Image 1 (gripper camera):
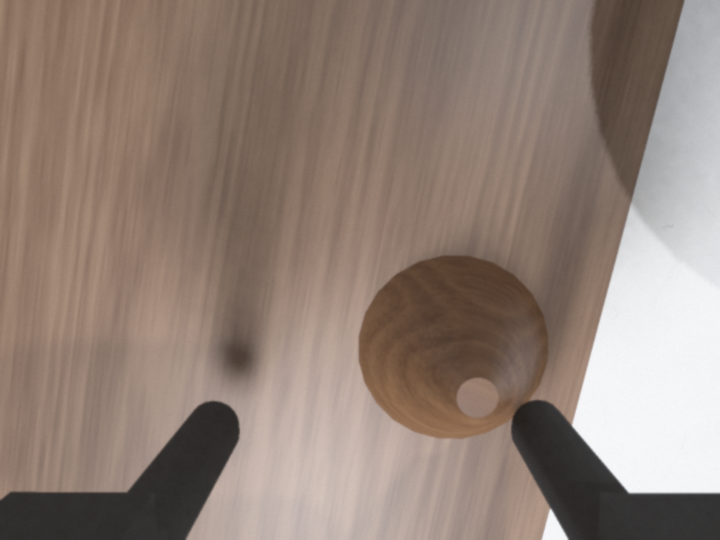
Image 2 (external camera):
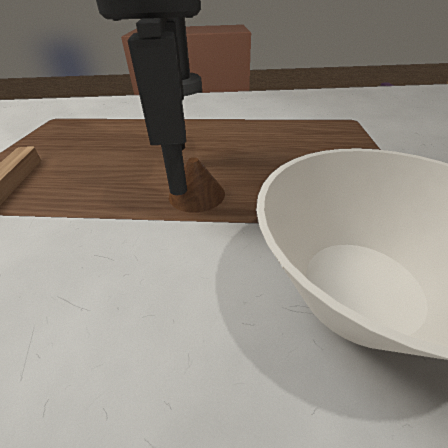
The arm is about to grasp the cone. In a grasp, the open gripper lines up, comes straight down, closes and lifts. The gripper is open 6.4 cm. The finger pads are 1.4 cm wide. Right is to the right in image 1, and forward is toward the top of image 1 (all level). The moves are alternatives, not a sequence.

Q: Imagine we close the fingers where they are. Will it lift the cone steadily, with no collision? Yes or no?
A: No

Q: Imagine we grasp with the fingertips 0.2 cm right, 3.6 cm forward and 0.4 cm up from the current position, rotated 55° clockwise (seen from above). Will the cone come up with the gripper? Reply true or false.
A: false

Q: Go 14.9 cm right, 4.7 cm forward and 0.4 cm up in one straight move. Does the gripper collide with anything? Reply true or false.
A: true
